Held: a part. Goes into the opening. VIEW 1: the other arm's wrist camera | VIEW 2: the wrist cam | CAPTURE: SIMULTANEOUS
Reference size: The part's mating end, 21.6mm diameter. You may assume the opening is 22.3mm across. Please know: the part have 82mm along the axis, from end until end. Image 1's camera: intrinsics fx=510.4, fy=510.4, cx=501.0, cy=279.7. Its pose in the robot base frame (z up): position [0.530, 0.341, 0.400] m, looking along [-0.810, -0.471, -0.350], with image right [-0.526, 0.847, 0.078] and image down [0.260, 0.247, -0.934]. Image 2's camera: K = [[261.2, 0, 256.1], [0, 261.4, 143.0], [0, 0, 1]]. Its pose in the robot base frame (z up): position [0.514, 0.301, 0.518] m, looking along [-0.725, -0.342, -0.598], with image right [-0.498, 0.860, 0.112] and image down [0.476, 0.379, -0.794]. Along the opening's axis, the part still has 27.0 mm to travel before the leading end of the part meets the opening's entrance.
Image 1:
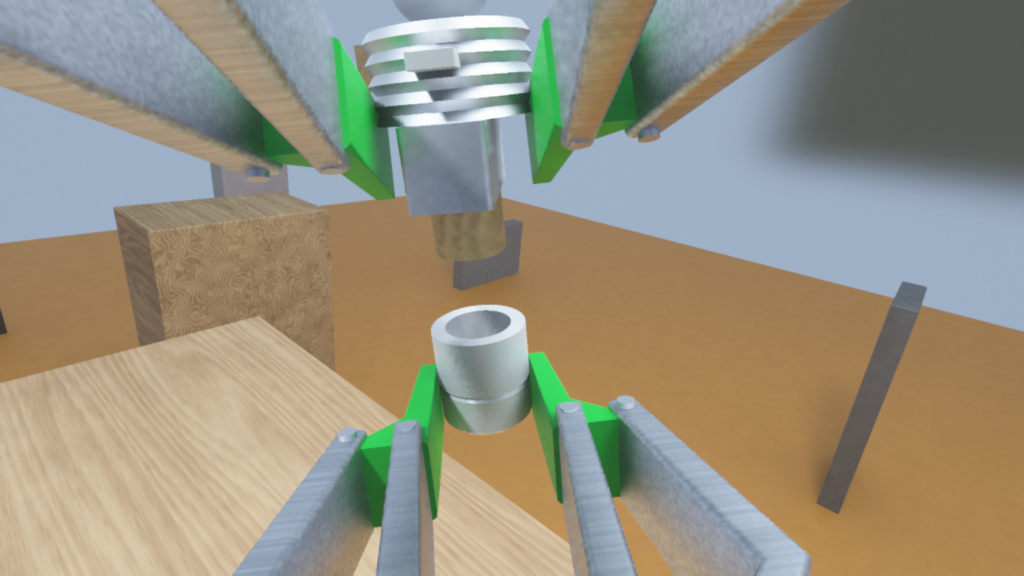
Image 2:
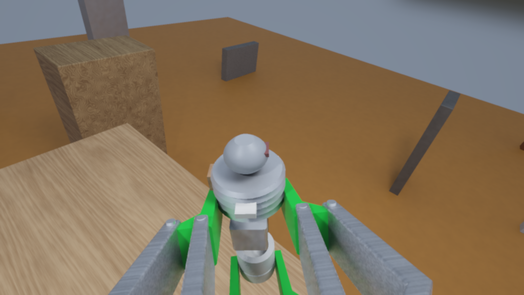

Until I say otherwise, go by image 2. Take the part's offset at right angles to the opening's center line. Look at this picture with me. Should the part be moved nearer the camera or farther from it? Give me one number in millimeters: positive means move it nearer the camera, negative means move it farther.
-5 mm

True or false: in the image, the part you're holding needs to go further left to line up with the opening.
True

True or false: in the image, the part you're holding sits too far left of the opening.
False

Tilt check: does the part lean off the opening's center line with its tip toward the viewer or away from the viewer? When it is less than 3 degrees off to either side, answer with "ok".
ok
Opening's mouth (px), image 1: (478, 323)
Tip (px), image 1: (471, 250)
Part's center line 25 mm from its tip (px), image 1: (461, 168)
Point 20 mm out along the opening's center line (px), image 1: (471, 267)
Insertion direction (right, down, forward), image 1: [0.09, 0.94, 0.34]
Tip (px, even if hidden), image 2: (254, 229)
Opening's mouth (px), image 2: (254, 244)
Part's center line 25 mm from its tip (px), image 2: (251, 207)
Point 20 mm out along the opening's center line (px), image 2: (253, 229)
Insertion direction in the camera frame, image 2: [0.06, 0.80, 0.60]
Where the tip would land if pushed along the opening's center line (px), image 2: (256, 250)
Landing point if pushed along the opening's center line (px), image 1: (480, 329)

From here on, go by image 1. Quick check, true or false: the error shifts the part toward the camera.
True
